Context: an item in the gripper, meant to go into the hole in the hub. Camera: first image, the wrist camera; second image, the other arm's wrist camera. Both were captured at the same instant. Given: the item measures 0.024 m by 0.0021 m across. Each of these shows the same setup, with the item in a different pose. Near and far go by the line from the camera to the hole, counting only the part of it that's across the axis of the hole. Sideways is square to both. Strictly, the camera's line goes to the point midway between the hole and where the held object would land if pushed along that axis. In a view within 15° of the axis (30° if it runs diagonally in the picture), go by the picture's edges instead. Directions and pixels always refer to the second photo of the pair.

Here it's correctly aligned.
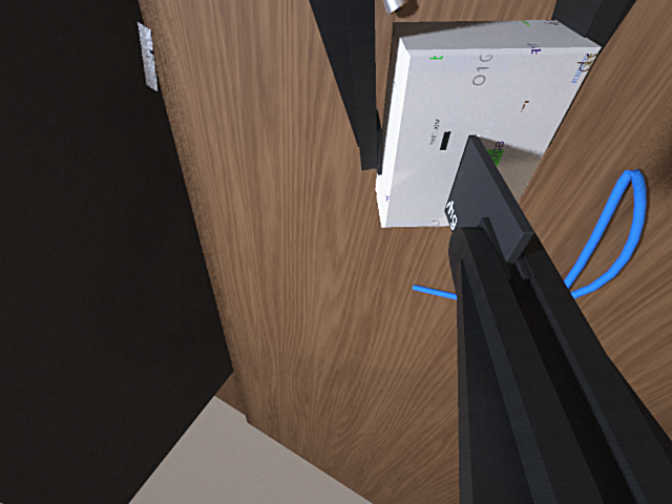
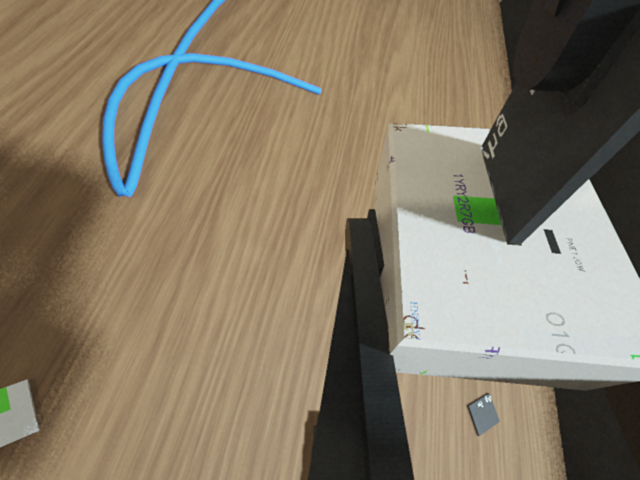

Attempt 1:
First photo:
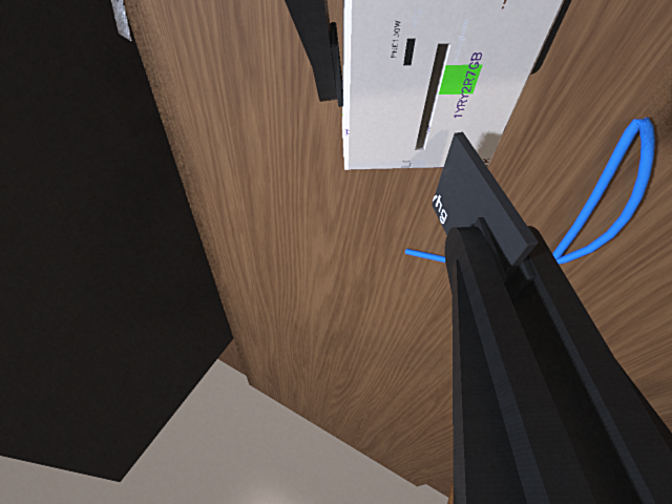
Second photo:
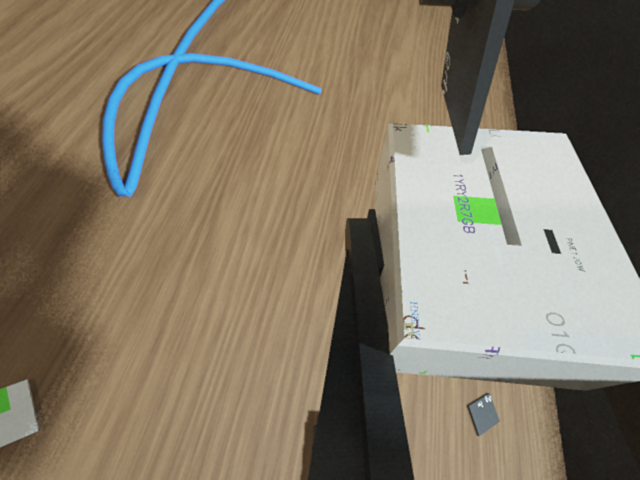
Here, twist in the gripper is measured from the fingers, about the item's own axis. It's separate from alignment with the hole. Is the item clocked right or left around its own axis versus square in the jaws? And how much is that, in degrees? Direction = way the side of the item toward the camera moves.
right, 1°

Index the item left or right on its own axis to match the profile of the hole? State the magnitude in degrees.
left, 1°

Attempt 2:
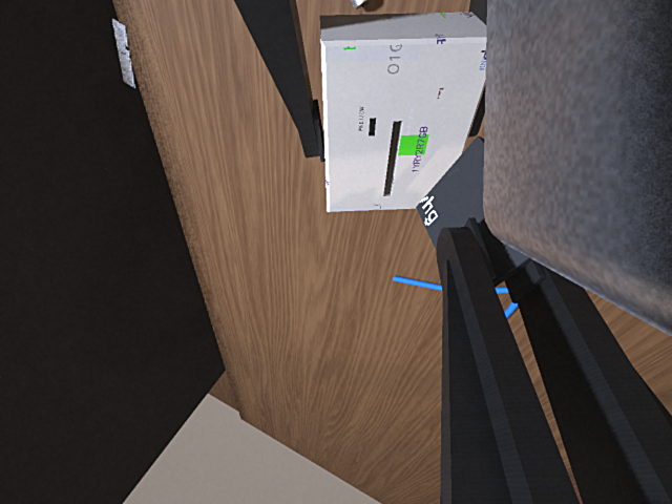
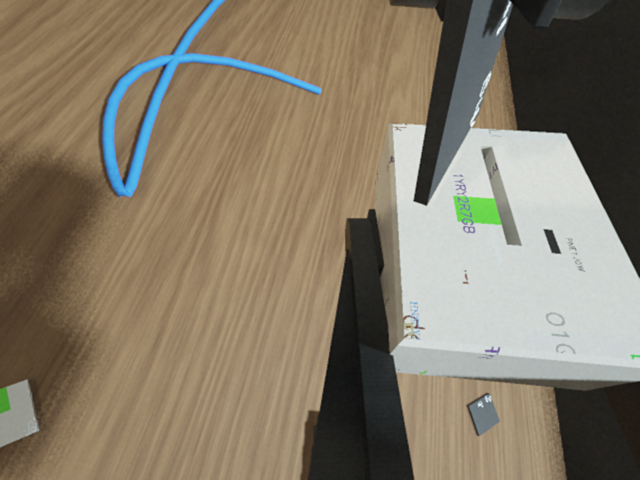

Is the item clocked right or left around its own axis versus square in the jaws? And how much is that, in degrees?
left, 27°

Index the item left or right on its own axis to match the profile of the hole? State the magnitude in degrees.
right, 27°

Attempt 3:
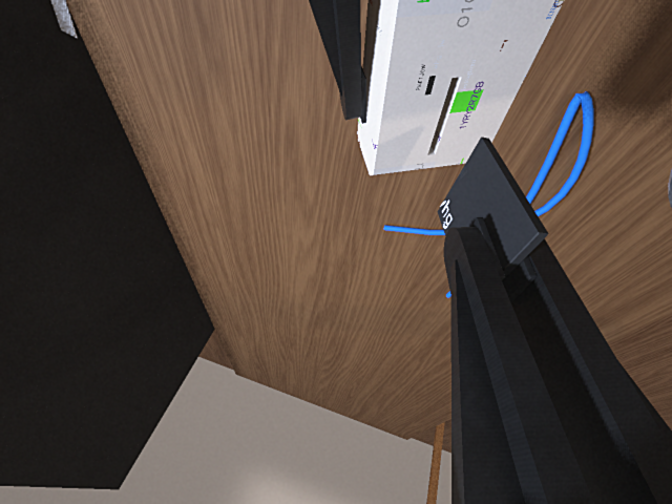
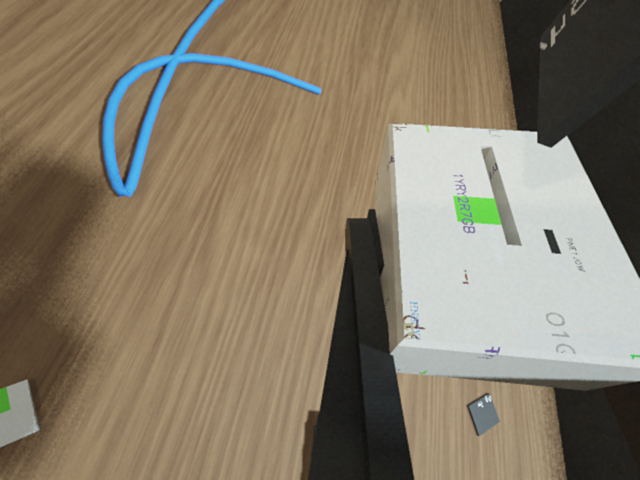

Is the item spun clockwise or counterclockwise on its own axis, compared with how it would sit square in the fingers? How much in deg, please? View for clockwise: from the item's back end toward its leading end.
clockwise, 12°

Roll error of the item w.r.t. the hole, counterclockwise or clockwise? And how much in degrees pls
clockwise, 12°

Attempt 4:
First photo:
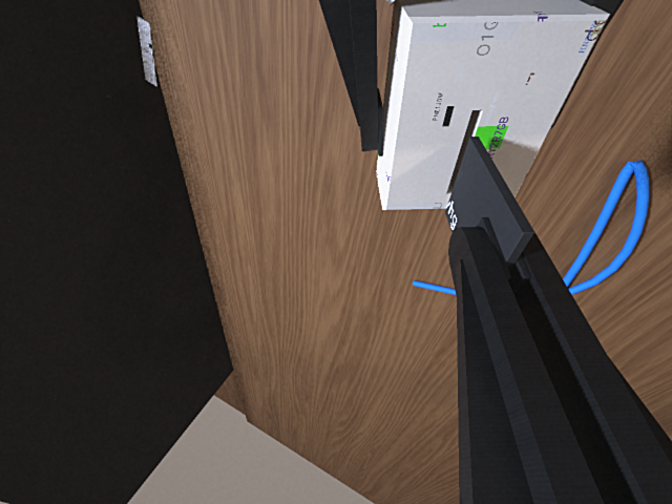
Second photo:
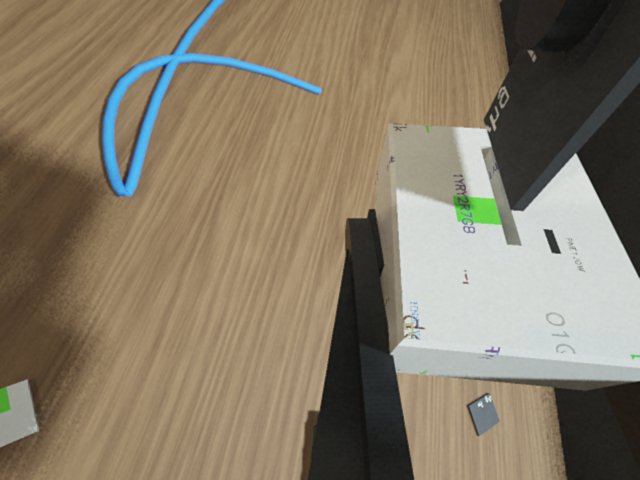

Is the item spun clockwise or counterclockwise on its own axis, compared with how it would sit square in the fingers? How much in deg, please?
0°

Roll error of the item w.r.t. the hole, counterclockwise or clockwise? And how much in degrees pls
0°

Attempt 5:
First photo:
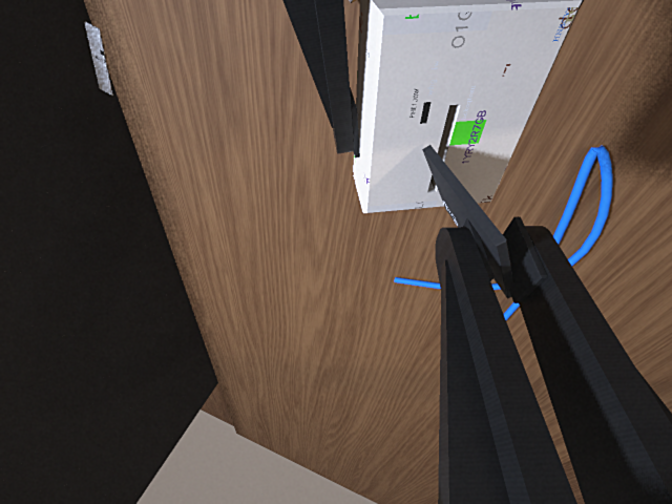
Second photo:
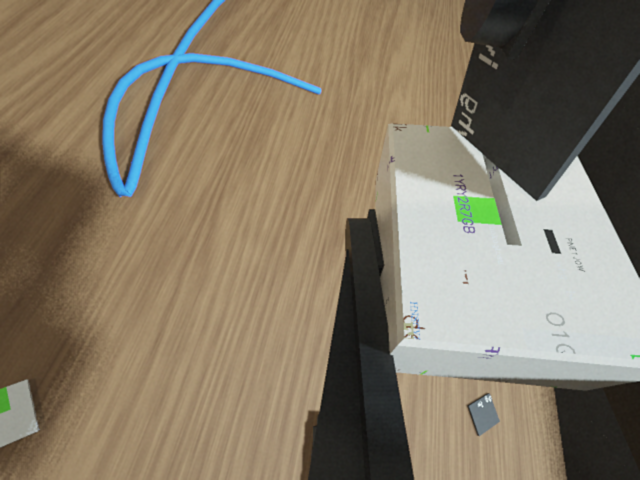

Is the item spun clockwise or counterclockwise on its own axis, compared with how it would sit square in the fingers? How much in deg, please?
counterclockwise, 29°

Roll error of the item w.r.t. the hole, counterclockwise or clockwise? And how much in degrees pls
counterclockwise, 29°
